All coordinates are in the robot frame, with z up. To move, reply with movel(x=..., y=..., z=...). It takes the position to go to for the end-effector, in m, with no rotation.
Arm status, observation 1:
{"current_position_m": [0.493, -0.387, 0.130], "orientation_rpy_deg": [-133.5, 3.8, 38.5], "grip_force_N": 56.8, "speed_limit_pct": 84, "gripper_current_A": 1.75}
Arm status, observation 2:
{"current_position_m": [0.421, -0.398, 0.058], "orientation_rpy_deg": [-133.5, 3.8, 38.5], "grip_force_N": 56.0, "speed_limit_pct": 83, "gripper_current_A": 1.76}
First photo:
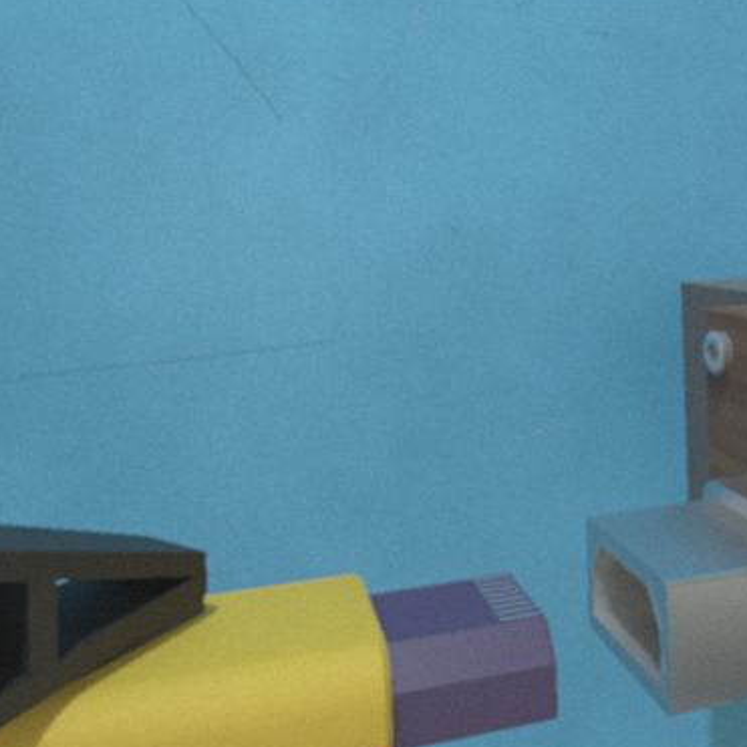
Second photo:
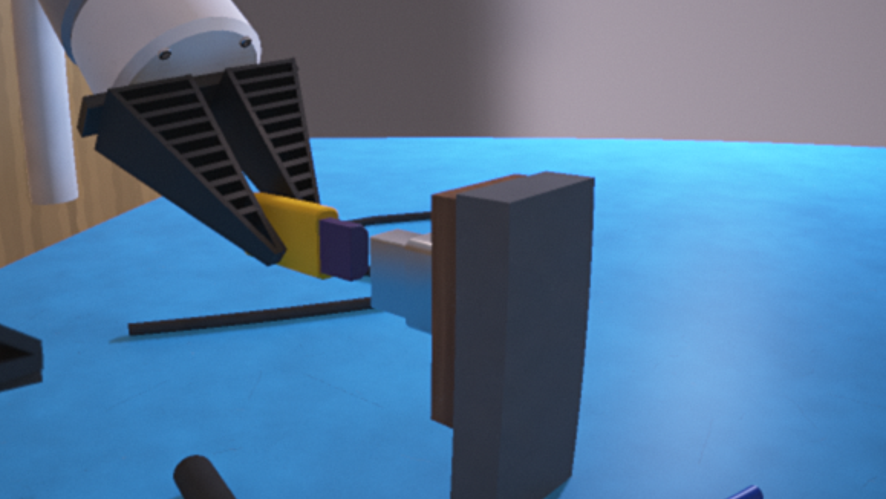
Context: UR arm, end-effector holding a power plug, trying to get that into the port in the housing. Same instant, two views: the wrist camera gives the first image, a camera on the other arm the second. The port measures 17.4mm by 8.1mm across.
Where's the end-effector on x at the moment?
0.421 m
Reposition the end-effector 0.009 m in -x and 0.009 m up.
movel(x=0.412, y=-0.398, z=0.067)
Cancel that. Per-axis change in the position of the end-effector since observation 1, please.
[-0.072, -0.011, -0.072]
